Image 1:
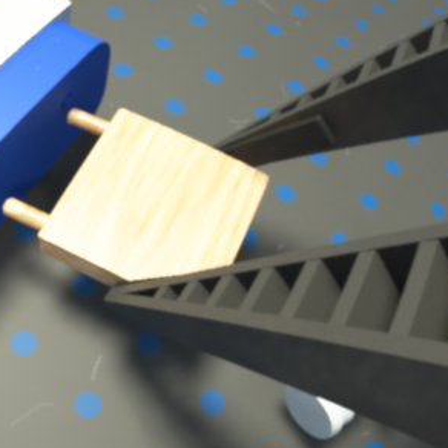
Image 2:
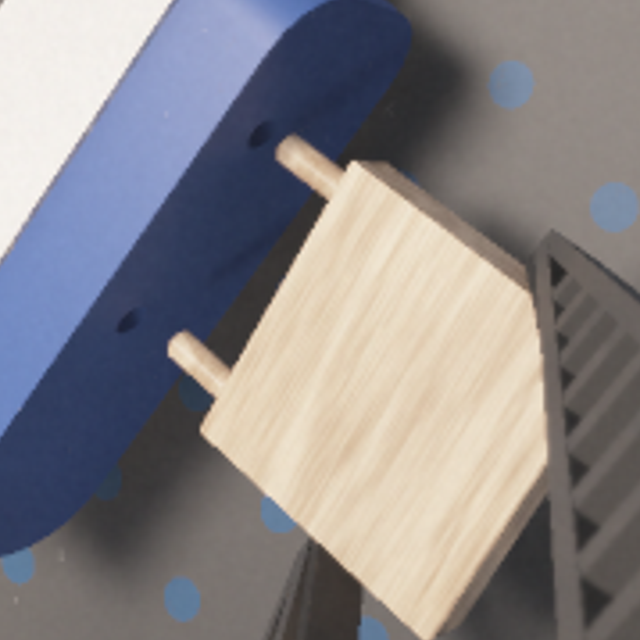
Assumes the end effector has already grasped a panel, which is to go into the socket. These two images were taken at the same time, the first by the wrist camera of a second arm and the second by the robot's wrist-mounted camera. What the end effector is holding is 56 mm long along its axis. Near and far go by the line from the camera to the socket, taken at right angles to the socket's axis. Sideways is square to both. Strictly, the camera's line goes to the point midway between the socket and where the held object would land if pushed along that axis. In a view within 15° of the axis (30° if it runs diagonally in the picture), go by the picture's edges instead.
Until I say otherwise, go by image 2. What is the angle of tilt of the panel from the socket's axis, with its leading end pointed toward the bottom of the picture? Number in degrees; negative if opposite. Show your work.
Leading end at (229, 245)
50 mm back along its center line: (494, 467)
If it were straight, that would be at (479, 493)
The difference has a component of 28.6 px toward the top of the picture
At about 7.87 px/mm, that's 28.6 / 7.87 = 3.6 mm
Its rear end leans asin(3.6 / 50) = 4° that way, so its leading end points toward the bottom of the picture
So: 4
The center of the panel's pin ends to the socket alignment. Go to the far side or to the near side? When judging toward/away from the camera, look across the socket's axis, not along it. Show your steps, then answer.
Image 2: leading end at (229, 245), socket at (195, 229)
Image 1: leading end at (39, 157), socket at (30, 139)
Let g be the gap along the axis, d the offset away from image 2's camera, and s the offset downward in image 2
s ≈ -1.8 mm
In image 2 it looks 5.1 mm out along the axis: 0.9 g + 0.44 d = 5.1
In image 1 it looks 3.1 mm across the axis (down is positive): 0.82 d + 0.57 s = 3.1
Solving: g = 3.2 mm, d = 5.0 mm
So: near side
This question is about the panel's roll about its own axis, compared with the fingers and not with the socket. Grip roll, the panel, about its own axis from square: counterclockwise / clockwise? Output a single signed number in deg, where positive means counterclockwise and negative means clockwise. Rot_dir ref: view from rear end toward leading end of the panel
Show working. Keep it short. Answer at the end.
Across its leading end, its midline runs from (170, 353) to (292, 132)
Square in the fingers, that would run from (166, 353) to (295, 133)
So it's rolled about 3° counterclockwise
So: 3
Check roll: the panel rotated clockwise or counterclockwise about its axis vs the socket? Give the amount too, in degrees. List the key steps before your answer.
Across its leading end, its midline runs from (170, 353) to (292, 132)
Matched to the socket, that would run from (166, 353) to (295, 133)
So it's rolled about 3° counterclockwise
So: counterclockwise, 3°
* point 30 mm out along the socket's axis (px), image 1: (129, 196)
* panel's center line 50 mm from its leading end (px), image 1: (213, 238)
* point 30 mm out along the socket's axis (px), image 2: (340, 374)
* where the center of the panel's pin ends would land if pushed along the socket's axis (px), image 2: (215, 231)
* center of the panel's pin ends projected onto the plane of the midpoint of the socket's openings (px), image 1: (29, 152)
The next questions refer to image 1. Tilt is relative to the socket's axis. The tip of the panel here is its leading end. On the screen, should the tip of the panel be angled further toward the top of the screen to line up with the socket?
Yes
